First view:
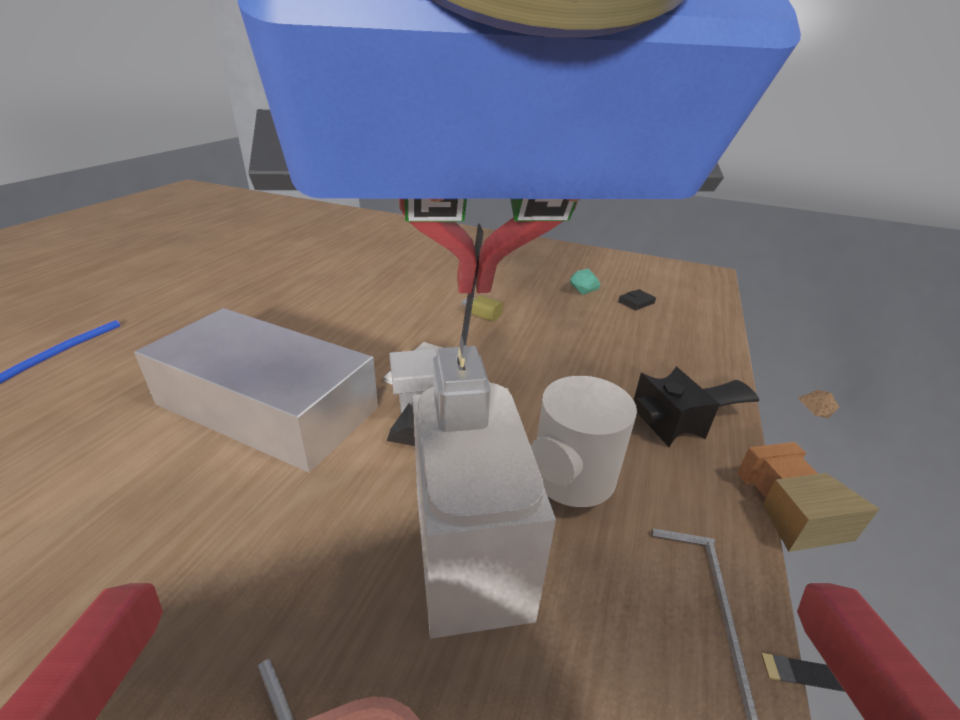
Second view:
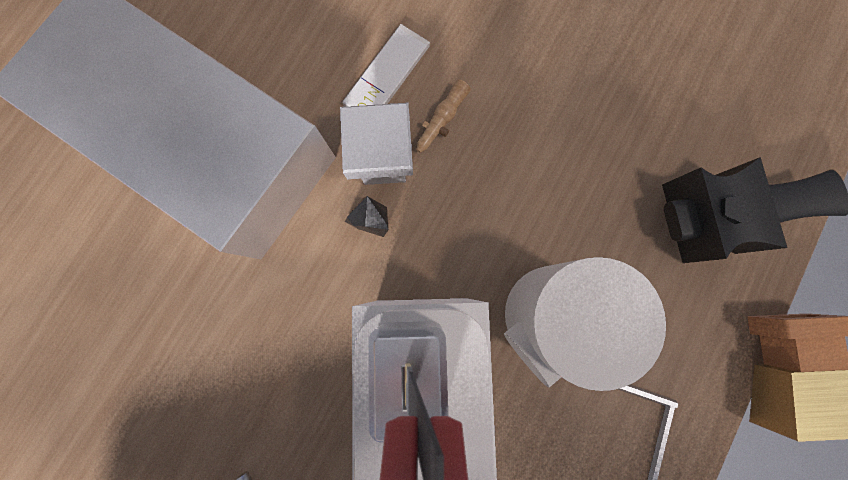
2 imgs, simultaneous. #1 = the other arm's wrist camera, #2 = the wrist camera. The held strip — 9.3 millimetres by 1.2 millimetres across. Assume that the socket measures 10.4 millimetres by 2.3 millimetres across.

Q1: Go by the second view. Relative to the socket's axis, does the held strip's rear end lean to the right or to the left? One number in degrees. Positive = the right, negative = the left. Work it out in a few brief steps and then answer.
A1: Tip at (407, 382)
30 mm back along its center line: (418, 422)
If it were straight, that would be at (400, 423)
The difference has a component of 18.5 px to the right
At about 5.77 px/mm, that's 18.5 / 5.77 = 3.2 mm
Its rear end leans asin(3.2 / 30) = 6° that way, so its tip points to the left
Answer: 6
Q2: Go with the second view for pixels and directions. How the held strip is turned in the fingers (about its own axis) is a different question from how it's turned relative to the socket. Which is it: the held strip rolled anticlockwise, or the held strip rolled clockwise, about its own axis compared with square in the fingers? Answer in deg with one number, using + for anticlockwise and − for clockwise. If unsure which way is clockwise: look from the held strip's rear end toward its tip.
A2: 0
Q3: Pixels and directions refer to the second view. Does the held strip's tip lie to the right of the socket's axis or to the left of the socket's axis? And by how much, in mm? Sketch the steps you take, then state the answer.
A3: Tip at (407, 382), socket at (407, 388)
Gap along the axis ≈ 0.2 mm
Pushed straight in, it lands at (407, 382)
Its miss has a component of 0.3 px to the right
Scale that way ≈ 4.0 px/mm
Offset = 0.3 / 4.0 = 0.1 mm
Answer: 0.1 mm right
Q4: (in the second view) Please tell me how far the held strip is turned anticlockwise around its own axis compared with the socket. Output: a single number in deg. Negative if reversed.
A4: -2
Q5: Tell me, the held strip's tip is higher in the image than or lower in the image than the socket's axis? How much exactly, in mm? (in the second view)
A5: 1.4 mm higher
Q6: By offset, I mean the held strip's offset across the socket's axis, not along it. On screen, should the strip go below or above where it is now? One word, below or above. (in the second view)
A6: below
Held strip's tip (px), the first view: (460, 360)
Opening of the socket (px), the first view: (461, 362)
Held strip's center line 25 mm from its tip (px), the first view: (469, 305)
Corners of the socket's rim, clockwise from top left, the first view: (456, 355), (461, 355), (465, 369), (460, 370)
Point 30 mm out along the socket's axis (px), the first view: (462, 296)
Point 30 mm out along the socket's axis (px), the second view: (399, 431)
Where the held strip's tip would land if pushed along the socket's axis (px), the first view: (460, 360)
